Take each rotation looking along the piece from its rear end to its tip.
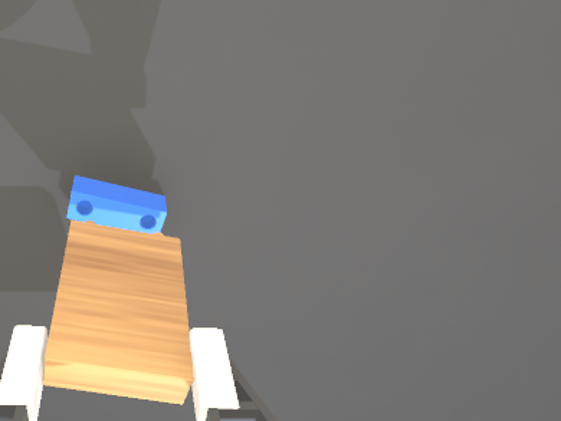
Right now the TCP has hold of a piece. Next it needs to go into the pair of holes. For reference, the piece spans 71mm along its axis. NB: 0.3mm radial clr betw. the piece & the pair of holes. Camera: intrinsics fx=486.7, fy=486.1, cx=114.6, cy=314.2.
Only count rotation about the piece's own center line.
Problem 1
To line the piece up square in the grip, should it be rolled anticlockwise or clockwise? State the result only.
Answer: anticlockwise
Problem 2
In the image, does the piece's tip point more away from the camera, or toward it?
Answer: away
